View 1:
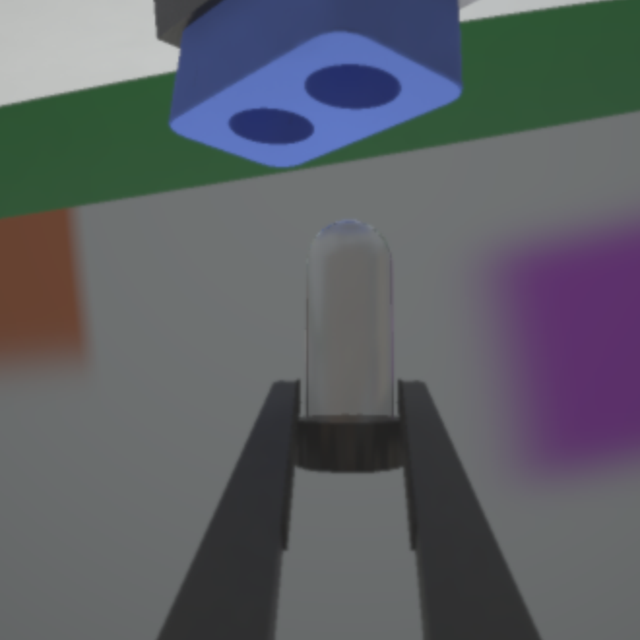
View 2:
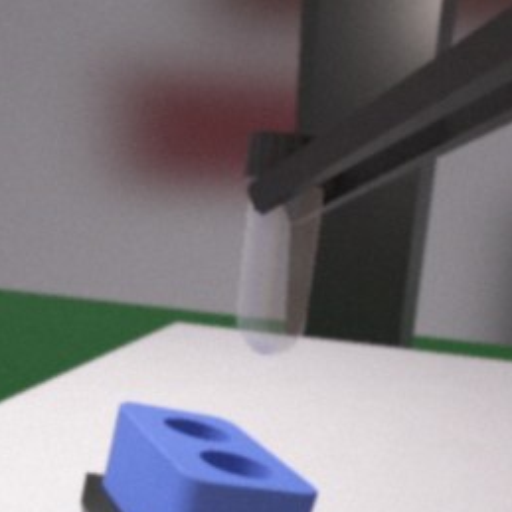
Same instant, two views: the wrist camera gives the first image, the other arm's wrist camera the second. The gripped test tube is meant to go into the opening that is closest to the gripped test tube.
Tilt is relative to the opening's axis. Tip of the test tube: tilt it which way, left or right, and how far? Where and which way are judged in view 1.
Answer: 2° to the right

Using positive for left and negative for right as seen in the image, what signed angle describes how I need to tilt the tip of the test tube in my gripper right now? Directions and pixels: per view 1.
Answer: -2°

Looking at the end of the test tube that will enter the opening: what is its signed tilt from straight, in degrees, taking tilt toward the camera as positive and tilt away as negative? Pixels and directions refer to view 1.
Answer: 8°

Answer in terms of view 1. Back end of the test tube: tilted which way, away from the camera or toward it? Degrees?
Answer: Away from the camera, 8°
